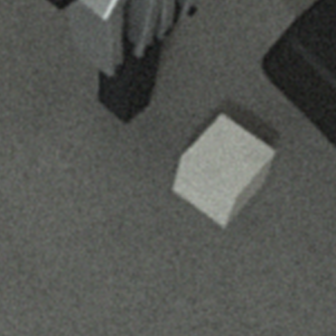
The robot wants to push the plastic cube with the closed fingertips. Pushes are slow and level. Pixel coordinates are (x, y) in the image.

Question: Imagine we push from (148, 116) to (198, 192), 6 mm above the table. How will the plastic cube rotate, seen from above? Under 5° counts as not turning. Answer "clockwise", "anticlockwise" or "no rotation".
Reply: anticlockwise
